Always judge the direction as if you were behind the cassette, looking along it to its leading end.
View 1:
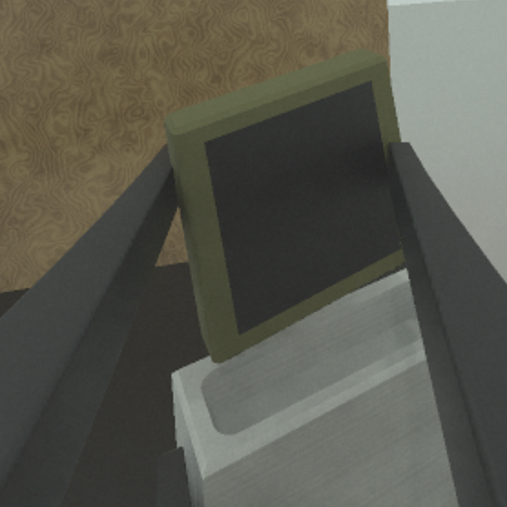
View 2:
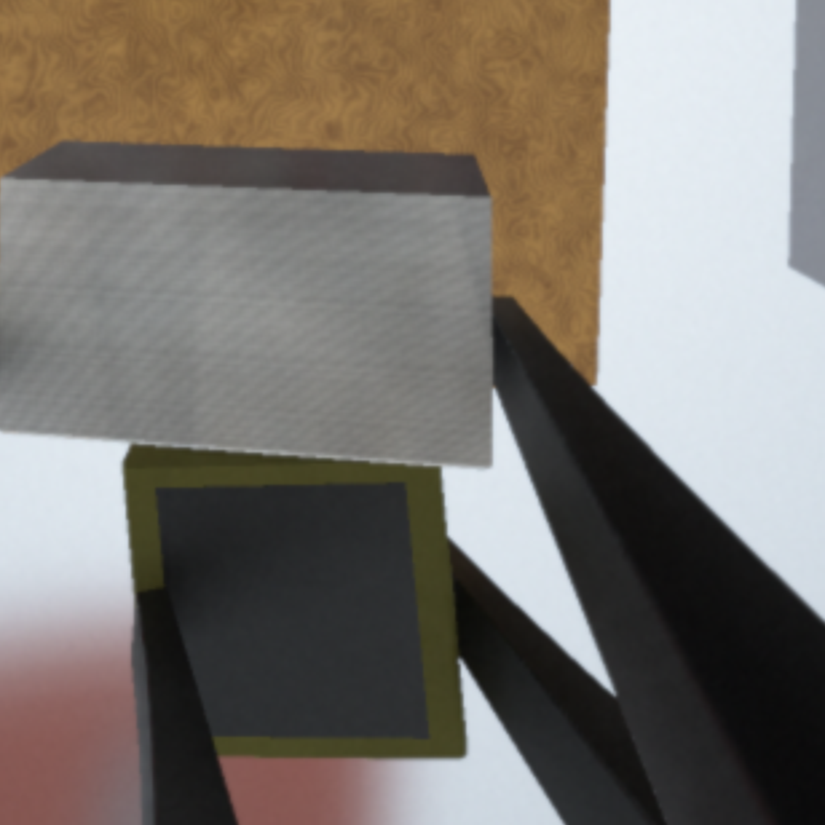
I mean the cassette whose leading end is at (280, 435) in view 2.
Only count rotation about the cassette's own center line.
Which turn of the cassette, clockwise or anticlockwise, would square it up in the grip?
clockwise
